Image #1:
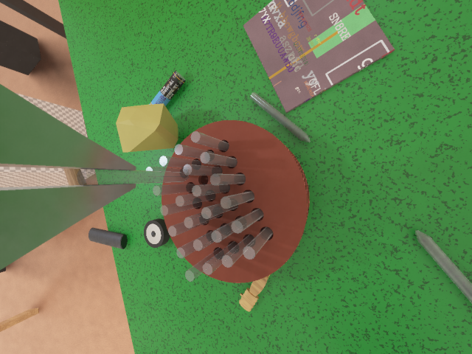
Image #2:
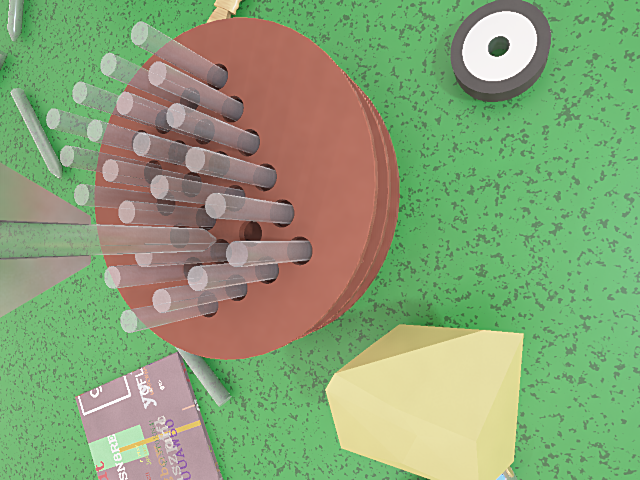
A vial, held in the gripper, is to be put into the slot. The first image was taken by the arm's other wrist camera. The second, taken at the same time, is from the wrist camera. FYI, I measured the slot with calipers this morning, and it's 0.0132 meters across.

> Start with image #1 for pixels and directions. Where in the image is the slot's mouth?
[203, 179]

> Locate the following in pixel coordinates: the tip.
[188, 177]

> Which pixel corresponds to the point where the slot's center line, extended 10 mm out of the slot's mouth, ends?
[197, 179]

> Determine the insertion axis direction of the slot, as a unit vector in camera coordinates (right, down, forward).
[0.41, 0.00, 0.91]

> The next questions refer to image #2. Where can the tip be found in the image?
[214, 239]

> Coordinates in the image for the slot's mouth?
[250, 233]

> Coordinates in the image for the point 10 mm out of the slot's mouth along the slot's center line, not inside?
[238, 233]

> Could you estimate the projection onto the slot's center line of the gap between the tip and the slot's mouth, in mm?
26.7

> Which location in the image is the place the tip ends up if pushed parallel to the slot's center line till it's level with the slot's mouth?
[249, 239]

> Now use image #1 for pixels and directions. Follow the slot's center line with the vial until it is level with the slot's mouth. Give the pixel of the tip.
[203, 177]

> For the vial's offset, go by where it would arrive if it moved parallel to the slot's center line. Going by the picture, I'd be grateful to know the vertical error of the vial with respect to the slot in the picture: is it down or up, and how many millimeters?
Up, 3.1 mm

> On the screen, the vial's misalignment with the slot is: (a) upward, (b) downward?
(a) upward

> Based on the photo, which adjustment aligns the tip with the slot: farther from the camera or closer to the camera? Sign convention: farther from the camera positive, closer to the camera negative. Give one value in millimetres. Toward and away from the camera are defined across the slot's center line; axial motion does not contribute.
0.4
